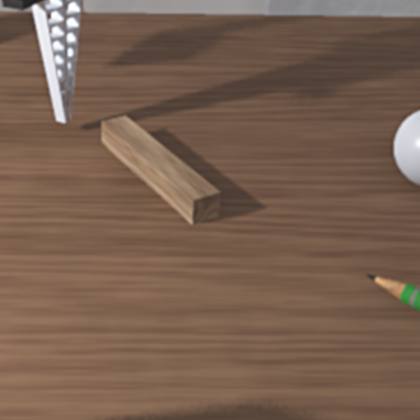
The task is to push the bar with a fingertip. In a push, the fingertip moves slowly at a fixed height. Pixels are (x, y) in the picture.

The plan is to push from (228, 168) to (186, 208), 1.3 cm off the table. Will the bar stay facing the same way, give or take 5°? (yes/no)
no
